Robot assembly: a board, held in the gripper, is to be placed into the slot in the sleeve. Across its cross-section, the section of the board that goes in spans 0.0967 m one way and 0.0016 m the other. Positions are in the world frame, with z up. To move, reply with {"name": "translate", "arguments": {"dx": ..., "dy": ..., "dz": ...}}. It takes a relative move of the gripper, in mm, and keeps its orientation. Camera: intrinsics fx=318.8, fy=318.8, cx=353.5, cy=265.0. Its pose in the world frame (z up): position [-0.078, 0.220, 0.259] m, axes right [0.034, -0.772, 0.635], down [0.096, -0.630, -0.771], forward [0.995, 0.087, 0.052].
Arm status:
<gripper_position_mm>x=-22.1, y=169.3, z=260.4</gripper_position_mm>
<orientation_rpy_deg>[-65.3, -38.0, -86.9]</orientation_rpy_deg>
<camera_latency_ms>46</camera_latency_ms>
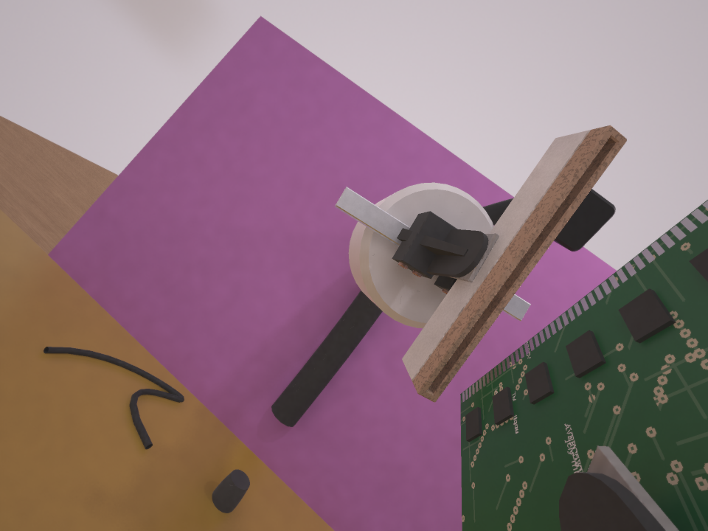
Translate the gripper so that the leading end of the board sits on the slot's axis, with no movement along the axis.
{"name": "translate", "arguments": {"dx": -0.8, "dy": 0.7, "dz": 3.4}}
